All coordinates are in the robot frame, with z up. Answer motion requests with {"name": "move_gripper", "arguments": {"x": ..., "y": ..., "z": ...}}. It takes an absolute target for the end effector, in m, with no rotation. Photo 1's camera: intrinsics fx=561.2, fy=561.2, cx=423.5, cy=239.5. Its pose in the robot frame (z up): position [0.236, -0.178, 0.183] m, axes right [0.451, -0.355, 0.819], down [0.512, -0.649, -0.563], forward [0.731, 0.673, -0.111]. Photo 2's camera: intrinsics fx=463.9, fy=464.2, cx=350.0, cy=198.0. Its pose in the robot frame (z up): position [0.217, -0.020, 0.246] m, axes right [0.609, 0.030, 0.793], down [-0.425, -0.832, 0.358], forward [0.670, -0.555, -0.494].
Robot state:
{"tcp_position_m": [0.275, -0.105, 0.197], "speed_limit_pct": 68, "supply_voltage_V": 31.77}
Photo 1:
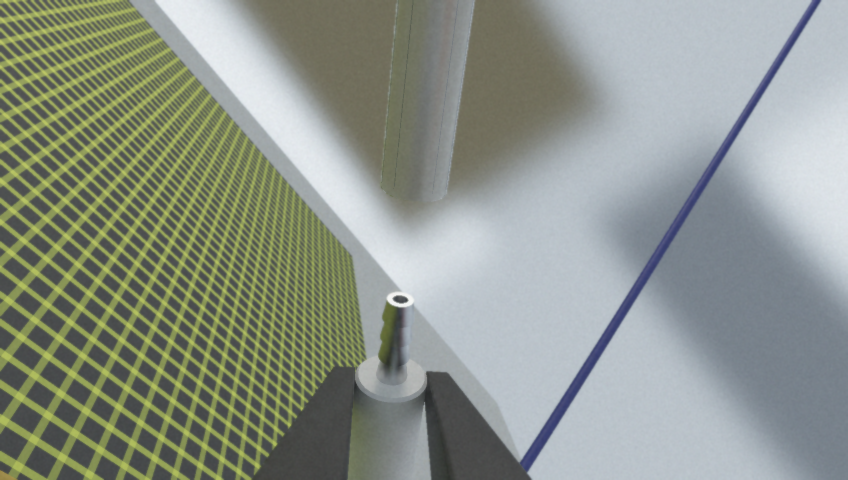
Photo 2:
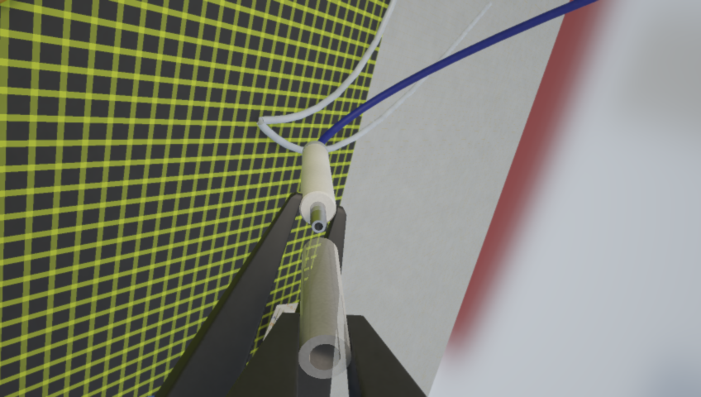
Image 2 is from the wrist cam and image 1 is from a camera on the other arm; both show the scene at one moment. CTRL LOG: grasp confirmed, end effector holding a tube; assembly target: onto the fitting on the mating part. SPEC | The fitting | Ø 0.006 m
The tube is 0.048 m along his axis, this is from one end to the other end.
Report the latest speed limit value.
68%

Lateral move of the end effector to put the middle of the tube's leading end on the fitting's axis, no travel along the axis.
{"name": "move_gripper", "arguments": {"x": 0.275, "y": -0.105, "z": 0.197}}
